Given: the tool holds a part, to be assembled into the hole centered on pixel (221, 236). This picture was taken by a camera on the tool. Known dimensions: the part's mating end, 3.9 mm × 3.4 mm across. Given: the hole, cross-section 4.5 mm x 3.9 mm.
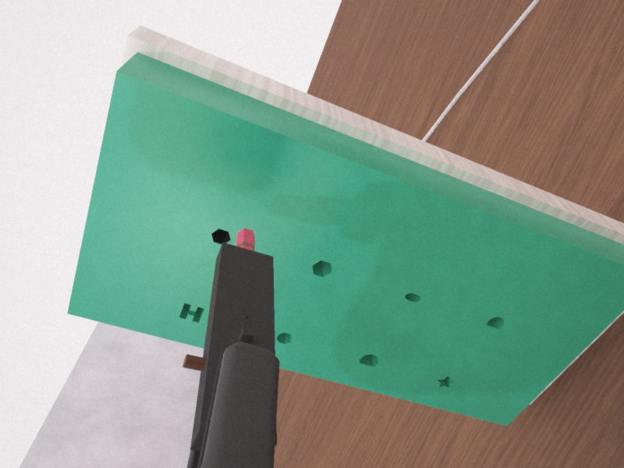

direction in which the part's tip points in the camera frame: [-0.08, -0.58, 0.81]
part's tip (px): (246, 235)
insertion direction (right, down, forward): [-0.04, -0.55, 0.83]
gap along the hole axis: 11 mm
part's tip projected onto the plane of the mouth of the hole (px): (249, 208)
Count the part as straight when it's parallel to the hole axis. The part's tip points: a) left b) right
a
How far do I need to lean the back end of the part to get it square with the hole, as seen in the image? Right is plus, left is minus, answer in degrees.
-3°
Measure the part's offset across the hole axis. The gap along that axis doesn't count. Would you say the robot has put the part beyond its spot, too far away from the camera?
No
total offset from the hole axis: 11 mm
